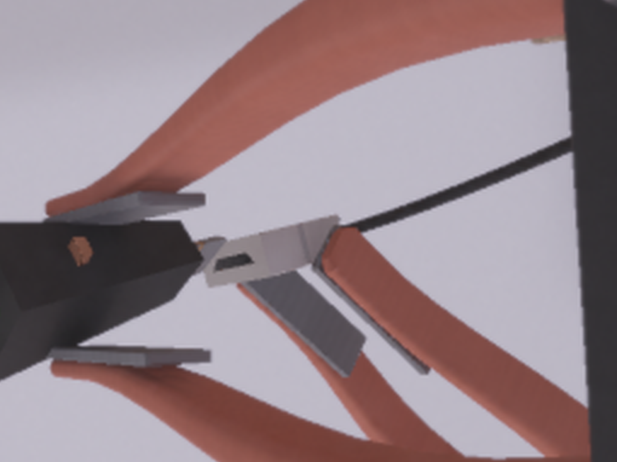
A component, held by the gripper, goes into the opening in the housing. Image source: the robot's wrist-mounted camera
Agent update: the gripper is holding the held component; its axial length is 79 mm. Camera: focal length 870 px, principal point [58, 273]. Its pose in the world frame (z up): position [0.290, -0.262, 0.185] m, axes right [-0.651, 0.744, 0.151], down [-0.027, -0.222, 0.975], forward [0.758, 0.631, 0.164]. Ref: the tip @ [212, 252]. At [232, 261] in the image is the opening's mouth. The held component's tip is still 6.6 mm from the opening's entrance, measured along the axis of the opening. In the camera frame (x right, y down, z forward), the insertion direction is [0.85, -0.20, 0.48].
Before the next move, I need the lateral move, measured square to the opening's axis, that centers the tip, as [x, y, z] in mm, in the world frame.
[1.8, 0.3, 3.5]
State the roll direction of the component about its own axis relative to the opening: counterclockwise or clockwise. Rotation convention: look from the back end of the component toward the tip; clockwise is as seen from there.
Counterclockwise
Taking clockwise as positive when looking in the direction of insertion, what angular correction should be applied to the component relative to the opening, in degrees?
27°
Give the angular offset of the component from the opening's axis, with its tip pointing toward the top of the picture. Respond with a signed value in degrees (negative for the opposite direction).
0
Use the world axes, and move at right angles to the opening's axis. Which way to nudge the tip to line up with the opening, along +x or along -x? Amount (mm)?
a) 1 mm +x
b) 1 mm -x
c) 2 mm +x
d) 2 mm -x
c
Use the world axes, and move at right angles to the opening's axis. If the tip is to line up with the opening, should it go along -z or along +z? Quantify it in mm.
3 mm +z
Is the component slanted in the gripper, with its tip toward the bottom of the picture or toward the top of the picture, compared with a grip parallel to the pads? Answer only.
Up
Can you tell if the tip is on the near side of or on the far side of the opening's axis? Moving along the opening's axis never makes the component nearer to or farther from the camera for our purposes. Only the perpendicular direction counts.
Near side
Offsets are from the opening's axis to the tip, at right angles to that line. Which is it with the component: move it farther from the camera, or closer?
Move it farther from the camera, 3 mm.
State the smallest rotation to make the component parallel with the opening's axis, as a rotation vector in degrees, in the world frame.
[0, 0, 0]
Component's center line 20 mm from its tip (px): [132, 272]
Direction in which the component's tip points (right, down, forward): [0.85, -0.20, 0.48]
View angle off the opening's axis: 50 degrees
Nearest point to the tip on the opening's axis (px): [208, 268]
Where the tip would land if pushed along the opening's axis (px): [236, 246]
